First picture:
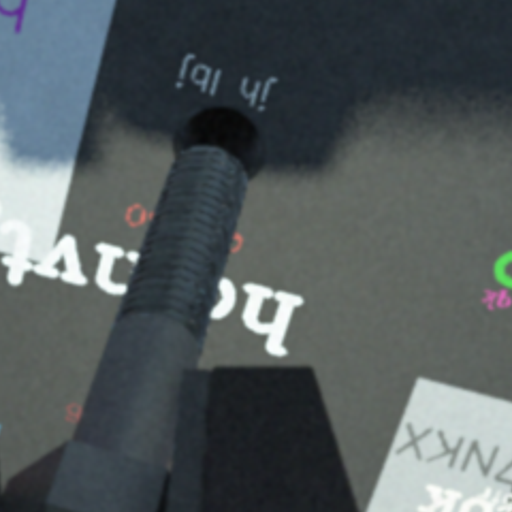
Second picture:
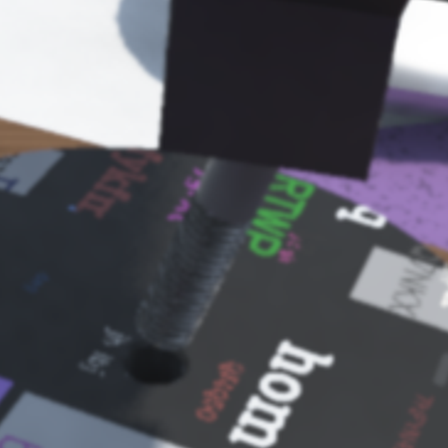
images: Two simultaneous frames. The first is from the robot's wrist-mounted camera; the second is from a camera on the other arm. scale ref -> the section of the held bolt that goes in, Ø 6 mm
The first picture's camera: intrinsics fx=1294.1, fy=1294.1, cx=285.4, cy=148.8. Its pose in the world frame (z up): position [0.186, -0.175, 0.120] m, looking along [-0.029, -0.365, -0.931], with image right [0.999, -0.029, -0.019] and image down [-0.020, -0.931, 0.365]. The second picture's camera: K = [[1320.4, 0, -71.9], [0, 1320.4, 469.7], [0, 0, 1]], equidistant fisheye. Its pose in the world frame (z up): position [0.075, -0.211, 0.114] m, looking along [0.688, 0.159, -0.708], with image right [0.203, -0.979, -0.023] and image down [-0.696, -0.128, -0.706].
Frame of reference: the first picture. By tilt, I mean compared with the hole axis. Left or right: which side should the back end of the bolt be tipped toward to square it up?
Right
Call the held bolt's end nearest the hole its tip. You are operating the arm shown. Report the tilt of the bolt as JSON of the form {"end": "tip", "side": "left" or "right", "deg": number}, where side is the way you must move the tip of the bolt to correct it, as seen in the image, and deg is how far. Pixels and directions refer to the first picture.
{"end": "tip", "side": "left", "deg": 4}
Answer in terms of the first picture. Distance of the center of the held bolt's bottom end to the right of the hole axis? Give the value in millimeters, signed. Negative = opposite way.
-0.4
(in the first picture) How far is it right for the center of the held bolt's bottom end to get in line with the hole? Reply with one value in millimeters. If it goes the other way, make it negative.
+0.4
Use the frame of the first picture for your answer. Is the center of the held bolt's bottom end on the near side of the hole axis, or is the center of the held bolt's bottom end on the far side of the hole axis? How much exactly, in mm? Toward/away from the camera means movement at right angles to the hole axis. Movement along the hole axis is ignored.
0.6 mm to the far side
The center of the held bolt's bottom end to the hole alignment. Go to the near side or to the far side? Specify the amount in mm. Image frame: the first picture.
0.6 mm to the near side
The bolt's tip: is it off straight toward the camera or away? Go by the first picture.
Toward, by 15°.
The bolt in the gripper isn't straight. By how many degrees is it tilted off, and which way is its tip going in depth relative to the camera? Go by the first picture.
15°, tip toward the camera
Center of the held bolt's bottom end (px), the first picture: (208, 176)
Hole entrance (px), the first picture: (219, 146)
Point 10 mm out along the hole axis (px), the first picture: (210, 198)
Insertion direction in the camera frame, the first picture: [0.02, -0.37, 0.93]
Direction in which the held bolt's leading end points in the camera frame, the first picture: [0.14, -0.58, 0.80]
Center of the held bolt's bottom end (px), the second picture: (163, 328)
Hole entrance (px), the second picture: (154, 361)
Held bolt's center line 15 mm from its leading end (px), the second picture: (216, 222)
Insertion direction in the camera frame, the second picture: [0.02, 0.71, 0.71]
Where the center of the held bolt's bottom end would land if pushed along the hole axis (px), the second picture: (158, 365)
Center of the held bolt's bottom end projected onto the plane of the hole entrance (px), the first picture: (213, 152)
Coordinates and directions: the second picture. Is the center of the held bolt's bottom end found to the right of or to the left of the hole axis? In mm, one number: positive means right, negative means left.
+0.5
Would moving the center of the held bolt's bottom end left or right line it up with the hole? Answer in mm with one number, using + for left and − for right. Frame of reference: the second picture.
+0.5
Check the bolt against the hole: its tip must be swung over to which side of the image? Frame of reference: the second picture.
Right
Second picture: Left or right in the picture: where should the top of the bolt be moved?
Left
